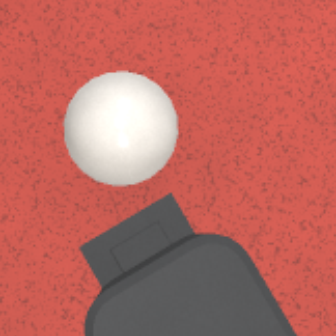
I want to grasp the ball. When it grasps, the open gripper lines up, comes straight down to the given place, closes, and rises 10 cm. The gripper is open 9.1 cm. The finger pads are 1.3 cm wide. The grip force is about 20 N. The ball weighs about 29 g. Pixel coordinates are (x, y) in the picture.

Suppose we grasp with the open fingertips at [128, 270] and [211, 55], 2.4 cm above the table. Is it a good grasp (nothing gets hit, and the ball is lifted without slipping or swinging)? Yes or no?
No
